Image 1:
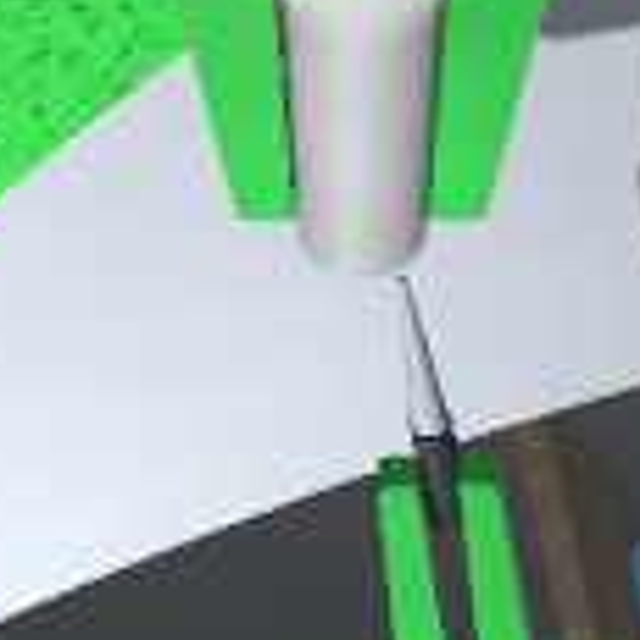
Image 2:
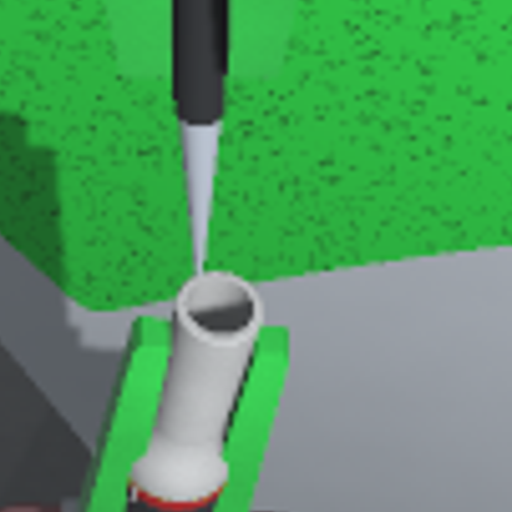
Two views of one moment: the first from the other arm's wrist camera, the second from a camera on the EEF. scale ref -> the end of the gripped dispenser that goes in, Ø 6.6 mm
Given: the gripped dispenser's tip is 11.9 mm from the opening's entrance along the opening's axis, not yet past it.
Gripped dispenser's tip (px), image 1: (402, 279)
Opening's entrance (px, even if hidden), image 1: (361, 229)
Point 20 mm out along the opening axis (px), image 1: (361, 304)
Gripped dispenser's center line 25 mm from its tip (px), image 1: (418, 361)
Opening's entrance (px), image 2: (220, 306)
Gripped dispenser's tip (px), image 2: (198, 273)
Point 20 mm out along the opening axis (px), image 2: (236, 249)
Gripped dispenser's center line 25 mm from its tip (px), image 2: (199, 193)
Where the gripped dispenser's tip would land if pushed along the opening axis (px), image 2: (190, 306)
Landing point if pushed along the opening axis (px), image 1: (404, 233)
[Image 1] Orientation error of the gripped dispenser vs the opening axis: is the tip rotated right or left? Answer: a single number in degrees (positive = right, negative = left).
-7
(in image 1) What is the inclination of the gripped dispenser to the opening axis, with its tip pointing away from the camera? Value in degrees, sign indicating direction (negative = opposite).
-1
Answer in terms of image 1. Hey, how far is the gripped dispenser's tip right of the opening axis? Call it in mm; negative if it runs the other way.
5.7
